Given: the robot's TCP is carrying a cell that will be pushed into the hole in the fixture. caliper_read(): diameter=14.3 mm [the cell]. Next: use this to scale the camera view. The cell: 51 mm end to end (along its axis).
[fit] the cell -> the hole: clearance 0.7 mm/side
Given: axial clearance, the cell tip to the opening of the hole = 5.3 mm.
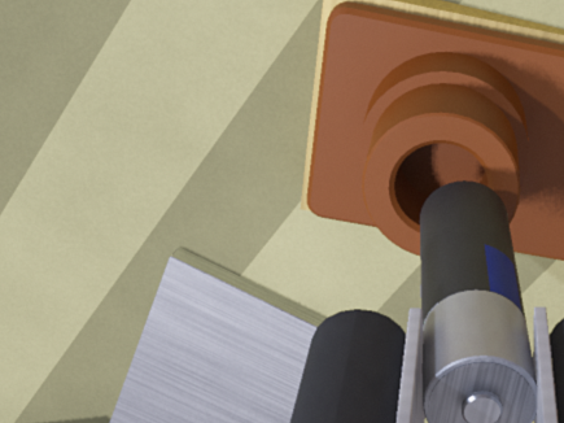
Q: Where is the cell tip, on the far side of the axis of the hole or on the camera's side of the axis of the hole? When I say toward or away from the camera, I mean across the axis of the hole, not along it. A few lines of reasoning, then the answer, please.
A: Leading end at (463, 220), hole at (441, 190)
Gap along the axis ≈ 5.3 mm
Pushed straight in, it lands at (464, 206)
Its miss has a component of 14.7 px away from the camera
Scale that way ≈ 5.55 px/mm
Offset = 14.7 / 5.55 = 2.6 mm
So: Far side

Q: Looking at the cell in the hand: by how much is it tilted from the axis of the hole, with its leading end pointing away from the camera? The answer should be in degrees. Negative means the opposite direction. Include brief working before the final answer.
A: If it were straight, the cell would be seen about 26° from end-on
It's seen about 27° from end-on
Its tail end leans 27 - 26 = 1° away from the camera, so its leading end points towards the camera
So: -1

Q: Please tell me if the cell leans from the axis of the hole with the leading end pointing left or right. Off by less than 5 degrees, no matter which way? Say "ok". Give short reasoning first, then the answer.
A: Leading end at (463, 220)
50 mm back along its center line: (481, 405)
If it were straight, that would be at (457, 399)
The difference has a component of 24.4 px right
At about 8.21 px/mm, that's 24.4 / 8.21 = 3.0 mm
Its tail end leans asin(3.0 / 50) = 3° that way, so its leading end points left
So: ok
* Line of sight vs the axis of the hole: 24 degrees
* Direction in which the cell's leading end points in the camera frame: [-0.06, -0.56, 0.82]
